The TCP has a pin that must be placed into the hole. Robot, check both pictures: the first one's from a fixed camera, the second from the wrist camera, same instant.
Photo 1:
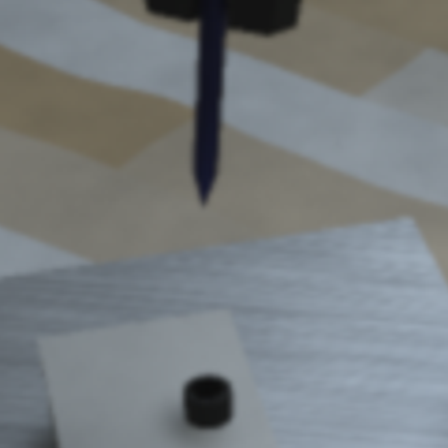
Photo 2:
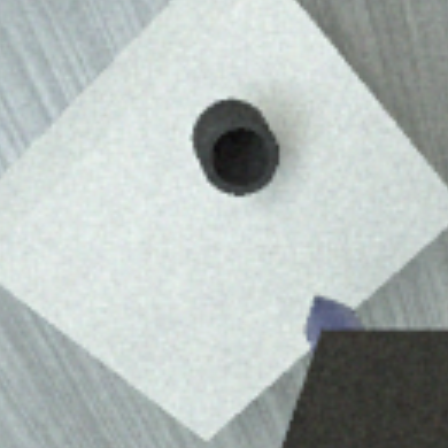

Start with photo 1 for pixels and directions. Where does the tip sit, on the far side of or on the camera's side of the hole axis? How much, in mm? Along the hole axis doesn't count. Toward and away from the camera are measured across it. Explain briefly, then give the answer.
Photo 1: tip at (203, 205), hole at (207, 388)
Photo 2: tip at (317, 298), hole at (240, 157)
Let g be the gap along the axis, d the offset away from photo 1's camera, and s the offset to the right in photo 1
s ≈ 2.2 mm
In photo 1 it looks 33.9 mm out along the axis: 0.79 g + 0.61 d = 33.9
In photo 2 it looks 0.8 mm across the axis (right is positive): -0.98 d - 0.18 s = 0.8
Solving: g = 43.9 mm, d = -1.2 mm
Final answer: Camera's side, 1.2 mm
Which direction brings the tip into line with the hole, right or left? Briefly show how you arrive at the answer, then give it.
Tip at (203, 205), hole at (207, 388)
Gap along the axis ≈ 43.9 mm
Pushed straight in, it lands at (218, 391)
Its miss has a component of 10.7 px right
Scale that way ≈ 4.95 px/mm
Offset = 10.7 / 4.95 = 2.2 mm
Final answer: Left
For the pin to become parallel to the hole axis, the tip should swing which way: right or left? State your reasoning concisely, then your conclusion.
Tip at (203, 205)
30 mm back along its center line: (211, 59)
If it were straight, that would be at (191, 57)
The difference has a component of 19.2 px right
At about 5.76 px/mm, that's 19.2 / 5.76 = 3.3 mm
Its back end leans asin(3.3 / 30) = 6° that way, so its tip points left
Final answer: Right
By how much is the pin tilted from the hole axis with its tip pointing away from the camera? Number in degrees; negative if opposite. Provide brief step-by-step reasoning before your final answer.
Tip at (203, 205)
30 mm back along its center line: (211, 59)
If it were straight, that would be at (191, 57)
The difference has a component of 2.0 px towards the camera
At about 2.69 px/mm, that's 2.0 / 2.69 = 0.7 mm
Its back end leans asin(0.7 / 30) = 1° that way, so its tip points away from the camera
Final answer: 1
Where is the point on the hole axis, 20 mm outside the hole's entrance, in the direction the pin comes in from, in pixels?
(200, 307)
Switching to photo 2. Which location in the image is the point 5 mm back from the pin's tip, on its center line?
(327, 318)
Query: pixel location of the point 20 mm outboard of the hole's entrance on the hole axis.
(270, 221)
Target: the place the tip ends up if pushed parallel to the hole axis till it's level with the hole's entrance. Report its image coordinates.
(238, 137)
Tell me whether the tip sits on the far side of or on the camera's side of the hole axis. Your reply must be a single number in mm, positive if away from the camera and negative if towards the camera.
-2.3
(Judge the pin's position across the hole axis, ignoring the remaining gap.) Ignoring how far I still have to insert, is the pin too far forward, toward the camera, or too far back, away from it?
It's too far forward.
